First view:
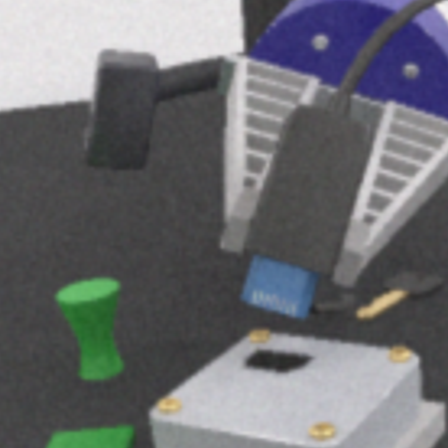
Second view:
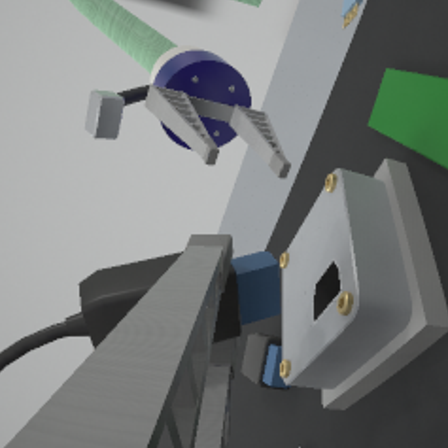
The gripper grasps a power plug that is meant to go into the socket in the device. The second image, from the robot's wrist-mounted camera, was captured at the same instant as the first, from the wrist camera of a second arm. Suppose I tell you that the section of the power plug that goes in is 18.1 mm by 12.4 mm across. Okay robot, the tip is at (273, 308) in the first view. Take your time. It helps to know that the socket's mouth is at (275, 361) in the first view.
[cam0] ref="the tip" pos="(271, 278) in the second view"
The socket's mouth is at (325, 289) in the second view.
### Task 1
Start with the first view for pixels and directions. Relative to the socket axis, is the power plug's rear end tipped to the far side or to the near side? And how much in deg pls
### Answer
Far side, 14.4°
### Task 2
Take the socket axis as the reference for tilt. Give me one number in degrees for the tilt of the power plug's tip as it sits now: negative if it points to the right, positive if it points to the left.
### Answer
+22.5°
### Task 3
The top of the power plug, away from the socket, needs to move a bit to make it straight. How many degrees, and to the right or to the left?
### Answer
22.5° to the left
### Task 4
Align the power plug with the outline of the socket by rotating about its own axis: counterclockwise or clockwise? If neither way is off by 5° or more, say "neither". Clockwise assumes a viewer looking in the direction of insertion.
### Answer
Clockwise
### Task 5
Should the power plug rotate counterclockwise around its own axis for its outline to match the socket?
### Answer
No
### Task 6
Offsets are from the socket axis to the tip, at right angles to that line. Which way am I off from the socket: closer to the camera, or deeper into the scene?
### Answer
Closer to the camera.
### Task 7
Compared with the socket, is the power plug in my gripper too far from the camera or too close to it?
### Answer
It's too close to the camera.
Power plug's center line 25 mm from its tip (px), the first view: (301, 219)
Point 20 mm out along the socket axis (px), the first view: (269, 293)
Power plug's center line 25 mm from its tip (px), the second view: (190, 300)
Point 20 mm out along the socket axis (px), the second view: (262, 277)
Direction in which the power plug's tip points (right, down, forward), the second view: [0.93, -0.18, 0.33]
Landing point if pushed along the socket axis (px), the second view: (322, 288)
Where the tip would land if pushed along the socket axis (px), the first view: (278, 364)
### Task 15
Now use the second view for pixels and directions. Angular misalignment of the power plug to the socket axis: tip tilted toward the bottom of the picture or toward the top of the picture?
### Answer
Up
